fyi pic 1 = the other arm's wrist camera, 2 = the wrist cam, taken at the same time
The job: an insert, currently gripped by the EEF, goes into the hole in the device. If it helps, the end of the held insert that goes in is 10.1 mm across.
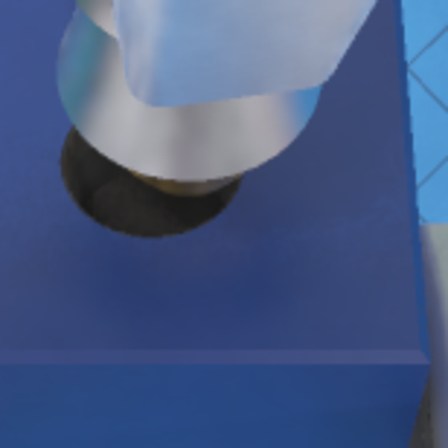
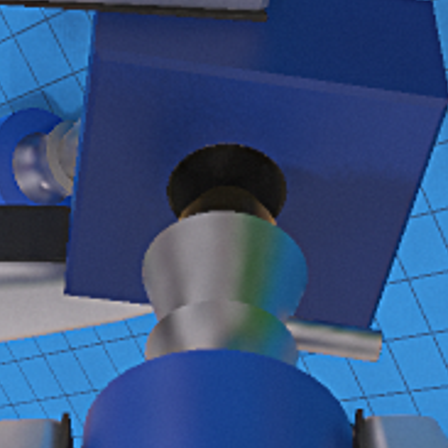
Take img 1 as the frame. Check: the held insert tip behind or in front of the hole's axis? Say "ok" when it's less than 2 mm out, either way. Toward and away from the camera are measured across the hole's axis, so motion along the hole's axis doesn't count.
ok

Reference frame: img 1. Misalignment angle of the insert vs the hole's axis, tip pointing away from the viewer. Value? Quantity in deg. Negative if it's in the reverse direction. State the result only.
2

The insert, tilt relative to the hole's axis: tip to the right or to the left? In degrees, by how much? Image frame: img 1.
0 degrees

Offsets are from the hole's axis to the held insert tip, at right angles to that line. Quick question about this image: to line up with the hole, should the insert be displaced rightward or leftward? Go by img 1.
It should be displaced leftward.

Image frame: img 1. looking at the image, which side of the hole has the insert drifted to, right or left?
right
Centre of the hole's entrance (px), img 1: [152, 160]
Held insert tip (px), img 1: [187, 152]
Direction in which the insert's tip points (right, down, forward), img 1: [-0.01, 0.45, 0.90]
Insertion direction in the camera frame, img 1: [0.00, 0.48, 0.88]
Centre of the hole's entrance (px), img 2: [226, 192]
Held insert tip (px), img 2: [227, 212]
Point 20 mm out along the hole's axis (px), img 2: [230, 333]
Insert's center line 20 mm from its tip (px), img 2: [221, 353]
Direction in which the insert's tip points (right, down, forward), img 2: [0.02, -0.77, 0.64]
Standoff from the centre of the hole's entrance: 0.3 mm
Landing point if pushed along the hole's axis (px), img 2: [227, 210]
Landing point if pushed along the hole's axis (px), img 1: [187, 154]

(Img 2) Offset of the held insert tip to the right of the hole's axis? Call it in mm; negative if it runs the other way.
0.0

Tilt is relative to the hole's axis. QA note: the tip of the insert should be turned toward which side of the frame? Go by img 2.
Left

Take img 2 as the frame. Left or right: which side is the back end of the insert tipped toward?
Left
